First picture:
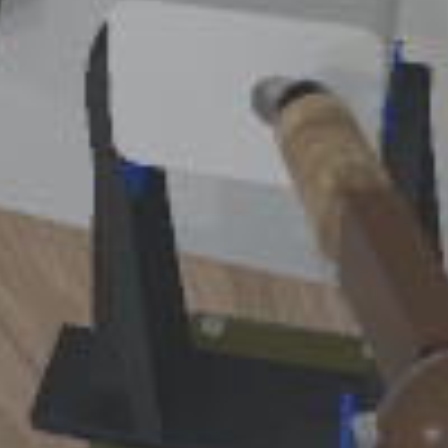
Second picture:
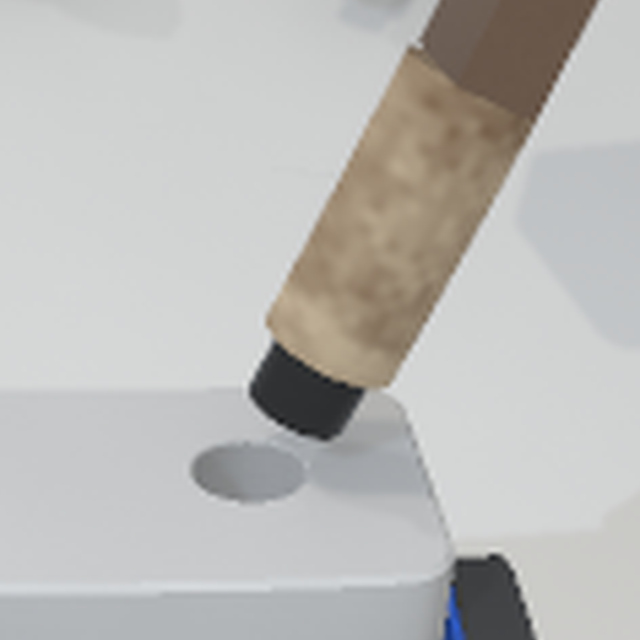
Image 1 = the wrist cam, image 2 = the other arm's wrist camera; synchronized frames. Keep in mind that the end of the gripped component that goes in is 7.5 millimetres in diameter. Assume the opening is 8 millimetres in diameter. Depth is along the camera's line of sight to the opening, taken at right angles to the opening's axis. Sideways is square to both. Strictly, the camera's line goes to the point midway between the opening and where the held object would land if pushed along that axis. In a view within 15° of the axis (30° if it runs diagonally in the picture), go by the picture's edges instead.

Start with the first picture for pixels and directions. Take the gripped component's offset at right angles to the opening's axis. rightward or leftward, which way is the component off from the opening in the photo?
rightward
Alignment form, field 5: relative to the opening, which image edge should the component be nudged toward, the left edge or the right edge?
Left edge
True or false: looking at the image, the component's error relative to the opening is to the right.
True
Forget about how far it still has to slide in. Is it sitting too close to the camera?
Yes
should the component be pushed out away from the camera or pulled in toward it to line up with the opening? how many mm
pushed out away from the camera, 3.1 mm
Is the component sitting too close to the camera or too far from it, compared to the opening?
Too close
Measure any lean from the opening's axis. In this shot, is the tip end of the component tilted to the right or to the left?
It's tilted to the left.
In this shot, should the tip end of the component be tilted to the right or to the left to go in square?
It should be tilted to the right.
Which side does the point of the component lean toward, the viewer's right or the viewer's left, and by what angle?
The viewer's left, 23°
